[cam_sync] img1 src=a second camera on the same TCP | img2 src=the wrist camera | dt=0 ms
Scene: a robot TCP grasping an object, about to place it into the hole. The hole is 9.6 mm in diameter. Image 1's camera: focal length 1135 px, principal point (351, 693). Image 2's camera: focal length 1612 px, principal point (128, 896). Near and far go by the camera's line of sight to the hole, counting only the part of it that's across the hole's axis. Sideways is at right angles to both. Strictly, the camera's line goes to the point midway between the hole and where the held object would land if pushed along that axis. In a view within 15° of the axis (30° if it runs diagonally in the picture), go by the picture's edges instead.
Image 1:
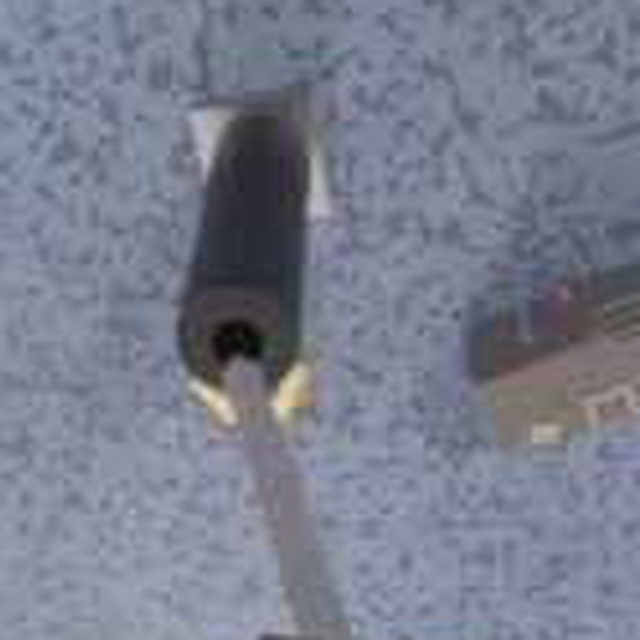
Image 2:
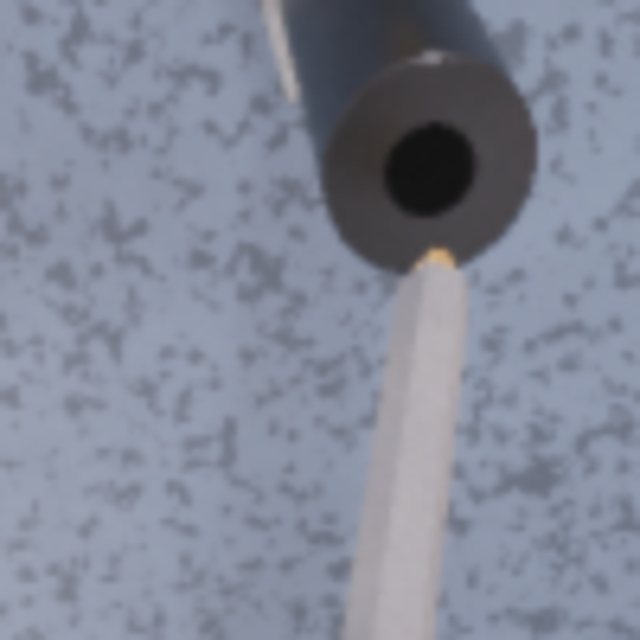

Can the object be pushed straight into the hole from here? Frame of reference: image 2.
Not yet. Swing the object's rear end 13° right, pivoting on its leading end. Move the object 2 mm right and 3 mm closer to the camera. Then push it straight in.
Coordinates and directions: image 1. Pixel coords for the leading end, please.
(235, 356)
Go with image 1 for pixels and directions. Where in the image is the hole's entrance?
(237, 343)
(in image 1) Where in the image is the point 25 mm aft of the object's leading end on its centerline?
(257, 425)
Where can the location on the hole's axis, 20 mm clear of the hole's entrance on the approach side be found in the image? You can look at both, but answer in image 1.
(229, 405)
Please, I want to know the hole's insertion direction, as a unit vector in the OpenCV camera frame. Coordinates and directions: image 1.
[0.00, -0.73, 0.68]
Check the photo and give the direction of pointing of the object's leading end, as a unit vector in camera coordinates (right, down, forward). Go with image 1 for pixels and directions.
[-0.21, -0.65, 0.73]
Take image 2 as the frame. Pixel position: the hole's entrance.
(429, 171)
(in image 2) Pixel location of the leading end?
(439, 248)
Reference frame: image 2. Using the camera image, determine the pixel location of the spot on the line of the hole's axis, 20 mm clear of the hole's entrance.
(458, 246)
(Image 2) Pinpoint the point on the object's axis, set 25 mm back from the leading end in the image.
(421, 389)
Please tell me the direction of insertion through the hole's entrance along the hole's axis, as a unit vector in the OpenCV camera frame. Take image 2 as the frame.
[0.00, -0.69, 0.73]
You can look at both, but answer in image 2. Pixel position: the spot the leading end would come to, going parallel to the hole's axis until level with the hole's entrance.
(425, 208)
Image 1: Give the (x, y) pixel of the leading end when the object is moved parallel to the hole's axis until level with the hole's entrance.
(240, 324)
